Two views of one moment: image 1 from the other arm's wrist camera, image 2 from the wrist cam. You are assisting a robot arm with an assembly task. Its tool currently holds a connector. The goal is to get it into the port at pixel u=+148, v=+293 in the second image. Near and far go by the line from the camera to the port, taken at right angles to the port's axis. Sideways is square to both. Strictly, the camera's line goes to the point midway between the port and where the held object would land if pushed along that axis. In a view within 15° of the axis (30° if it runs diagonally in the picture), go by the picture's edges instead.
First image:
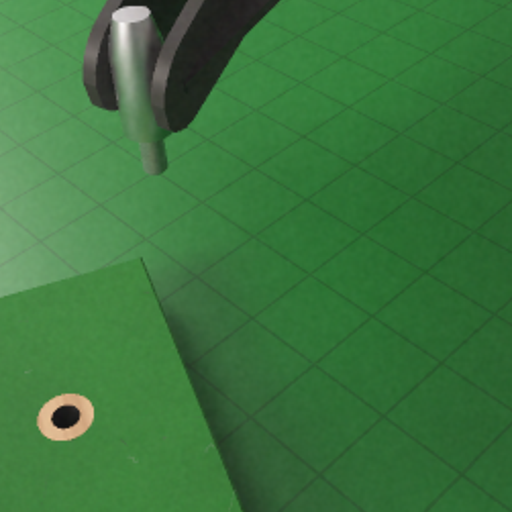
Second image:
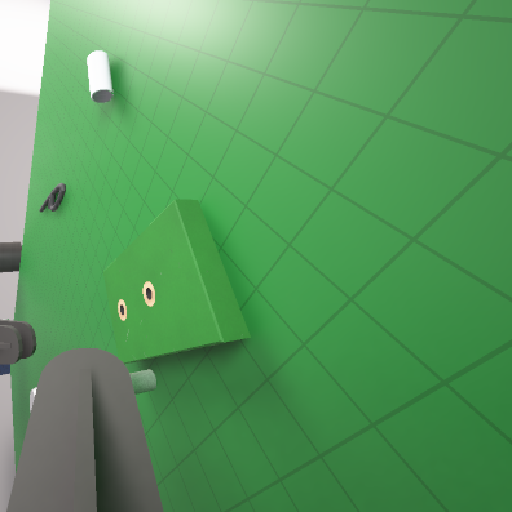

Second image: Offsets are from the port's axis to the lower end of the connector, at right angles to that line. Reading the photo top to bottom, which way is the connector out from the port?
Toward the bottom

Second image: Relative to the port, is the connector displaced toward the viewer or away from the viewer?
Toward the viewer

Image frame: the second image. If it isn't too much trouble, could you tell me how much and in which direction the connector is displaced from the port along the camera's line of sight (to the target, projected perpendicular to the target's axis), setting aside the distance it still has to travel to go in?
40.4 mm toward the camera
